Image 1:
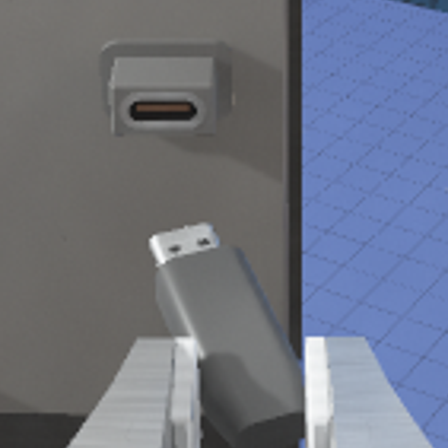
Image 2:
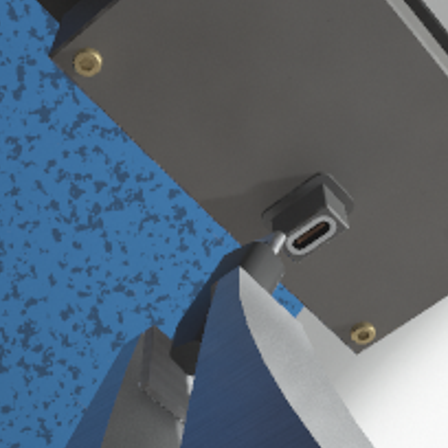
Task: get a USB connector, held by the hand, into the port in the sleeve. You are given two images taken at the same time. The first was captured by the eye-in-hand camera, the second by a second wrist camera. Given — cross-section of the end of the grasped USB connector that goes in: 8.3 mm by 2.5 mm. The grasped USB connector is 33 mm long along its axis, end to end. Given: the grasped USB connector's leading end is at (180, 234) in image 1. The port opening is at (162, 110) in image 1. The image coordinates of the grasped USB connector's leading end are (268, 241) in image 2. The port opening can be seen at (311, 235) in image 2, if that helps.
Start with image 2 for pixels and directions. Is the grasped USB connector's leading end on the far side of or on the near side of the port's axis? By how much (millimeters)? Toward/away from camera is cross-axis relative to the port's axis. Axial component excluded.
8.0 mm to the near side

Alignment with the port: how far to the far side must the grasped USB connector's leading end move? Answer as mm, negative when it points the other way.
8.0

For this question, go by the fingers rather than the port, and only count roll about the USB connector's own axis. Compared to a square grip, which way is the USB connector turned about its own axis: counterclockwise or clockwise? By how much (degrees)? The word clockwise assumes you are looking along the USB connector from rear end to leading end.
2° clockwise

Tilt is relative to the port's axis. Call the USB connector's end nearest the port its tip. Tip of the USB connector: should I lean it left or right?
Left.

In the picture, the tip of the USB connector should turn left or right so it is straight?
left

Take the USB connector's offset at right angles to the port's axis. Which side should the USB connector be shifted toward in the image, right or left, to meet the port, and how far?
Right, 8.1 mm

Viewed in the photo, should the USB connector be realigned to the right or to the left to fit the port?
Right

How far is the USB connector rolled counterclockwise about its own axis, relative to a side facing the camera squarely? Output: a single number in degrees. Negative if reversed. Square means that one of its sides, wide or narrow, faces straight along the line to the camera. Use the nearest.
-25

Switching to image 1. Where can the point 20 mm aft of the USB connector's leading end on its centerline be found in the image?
(234, 351)

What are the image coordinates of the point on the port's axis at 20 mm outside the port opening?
(151, 191)

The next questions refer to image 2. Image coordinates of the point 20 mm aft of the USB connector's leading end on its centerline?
(225, 309)

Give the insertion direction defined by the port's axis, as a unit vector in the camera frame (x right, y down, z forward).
[-0.03, -0.44, 0.90]

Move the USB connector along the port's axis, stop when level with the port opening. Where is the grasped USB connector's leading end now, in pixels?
(265, 206)

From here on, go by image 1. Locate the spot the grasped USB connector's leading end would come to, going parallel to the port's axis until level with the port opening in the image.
(185, 186)

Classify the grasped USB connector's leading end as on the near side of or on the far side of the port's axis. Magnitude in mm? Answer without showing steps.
10.7 mm to the far side
